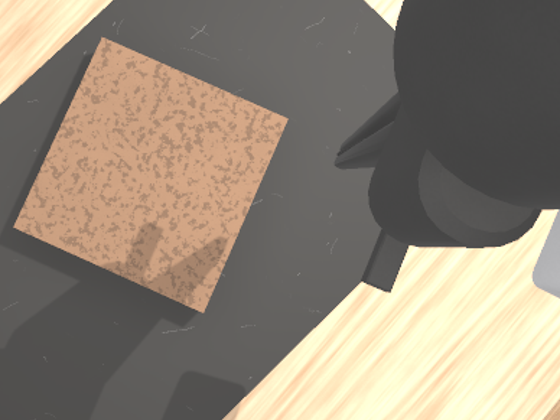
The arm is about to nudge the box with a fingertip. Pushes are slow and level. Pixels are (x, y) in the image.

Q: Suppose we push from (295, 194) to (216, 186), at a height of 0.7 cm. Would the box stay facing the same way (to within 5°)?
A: Yes.
